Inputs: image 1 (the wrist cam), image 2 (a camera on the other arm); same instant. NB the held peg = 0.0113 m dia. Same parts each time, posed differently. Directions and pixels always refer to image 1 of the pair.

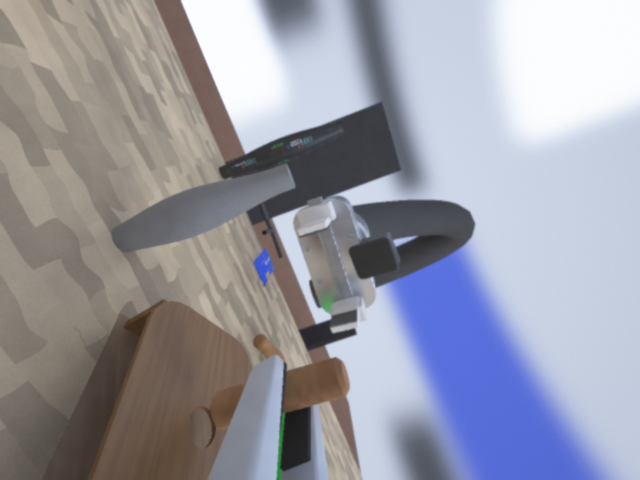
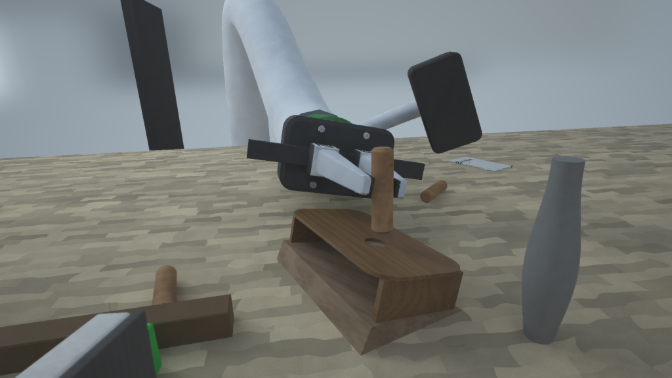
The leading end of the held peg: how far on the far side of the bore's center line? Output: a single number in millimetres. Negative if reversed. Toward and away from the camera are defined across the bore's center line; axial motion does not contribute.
0.2
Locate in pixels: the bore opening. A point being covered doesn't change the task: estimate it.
(202, 426)
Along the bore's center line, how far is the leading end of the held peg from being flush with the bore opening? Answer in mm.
6.8 mm

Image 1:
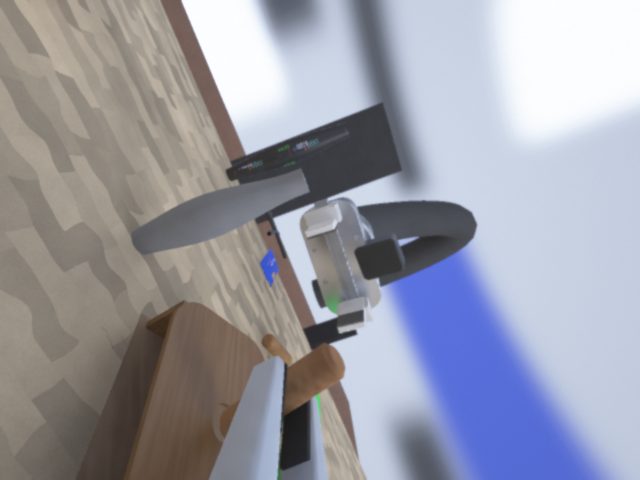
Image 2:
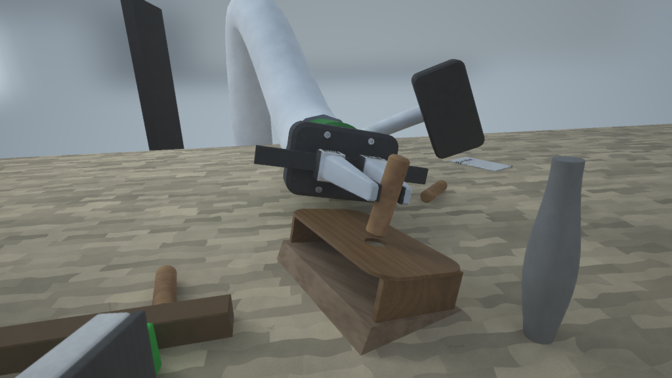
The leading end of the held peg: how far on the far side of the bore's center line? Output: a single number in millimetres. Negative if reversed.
-2.5
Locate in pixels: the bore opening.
(224, 422)
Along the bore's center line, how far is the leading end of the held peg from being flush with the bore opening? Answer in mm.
3.2 mm

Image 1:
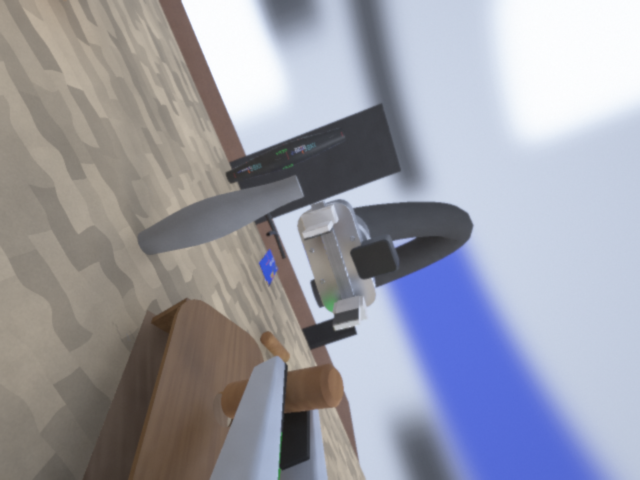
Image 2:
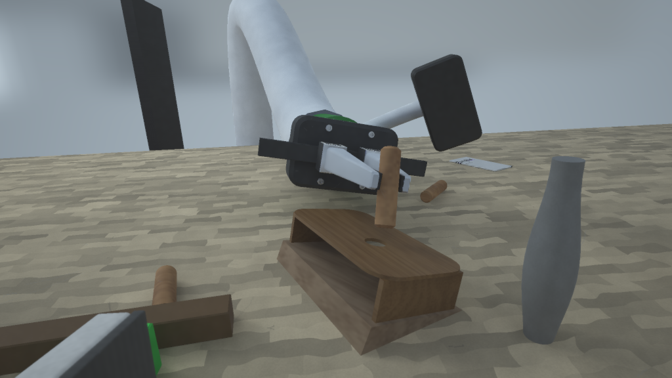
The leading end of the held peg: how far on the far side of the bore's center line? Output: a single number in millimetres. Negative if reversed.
-5.1
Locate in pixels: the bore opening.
(224, 408)
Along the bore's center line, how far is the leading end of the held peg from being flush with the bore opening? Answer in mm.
7.5 mm

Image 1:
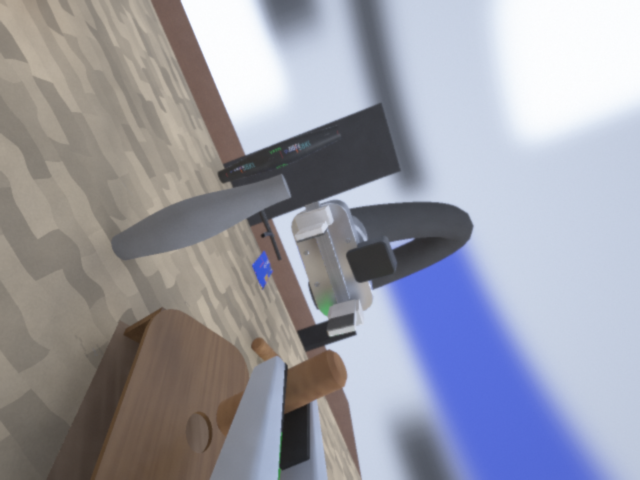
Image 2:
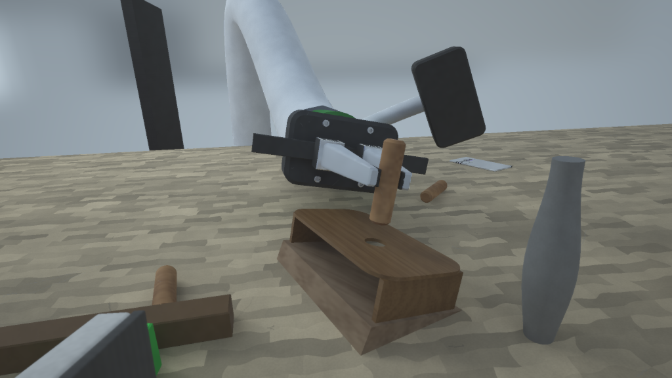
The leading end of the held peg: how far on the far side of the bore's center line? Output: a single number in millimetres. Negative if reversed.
0.0
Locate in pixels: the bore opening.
(199, 431)
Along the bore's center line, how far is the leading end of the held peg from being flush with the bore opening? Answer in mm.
10.8 mm

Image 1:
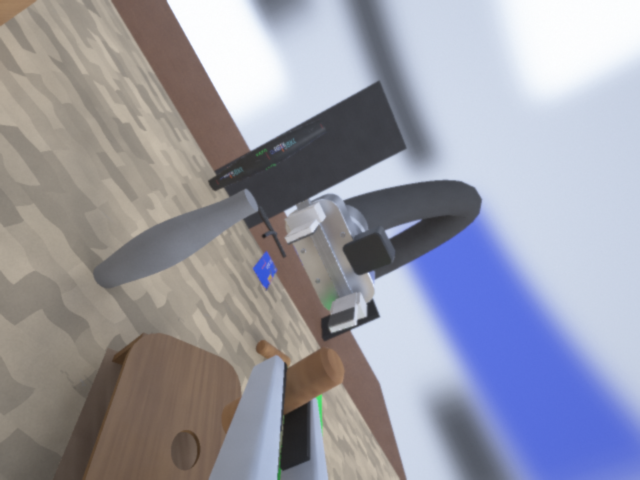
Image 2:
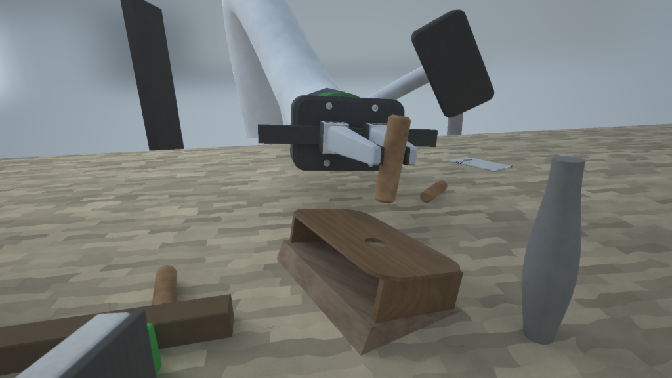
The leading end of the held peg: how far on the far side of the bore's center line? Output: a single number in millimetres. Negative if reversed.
0.1
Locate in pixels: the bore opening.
(186, 449)
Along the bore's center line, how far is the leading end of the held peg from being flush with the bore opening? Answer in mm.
22.7 mm

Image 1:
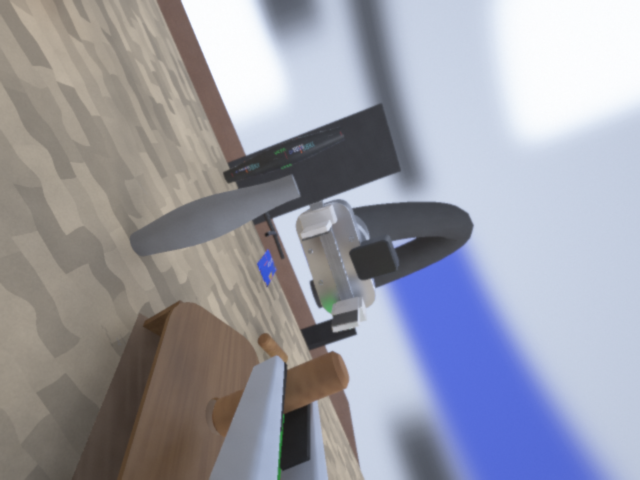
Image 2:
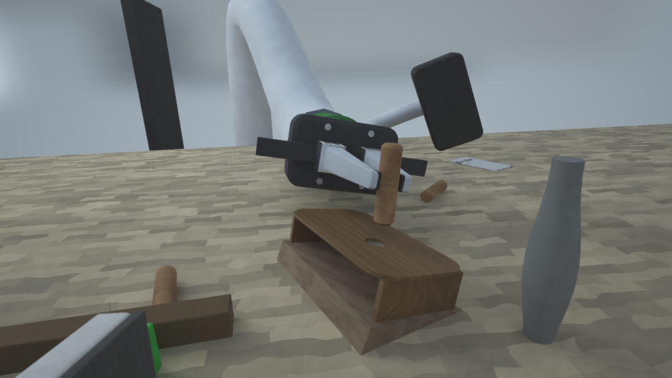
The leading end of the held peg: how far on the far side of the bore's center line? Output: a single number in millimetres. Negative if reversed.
-9.8
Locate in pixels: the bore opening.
(217, 415)
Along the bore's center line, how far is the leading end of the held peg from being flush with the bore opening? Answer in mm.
8.6 mm
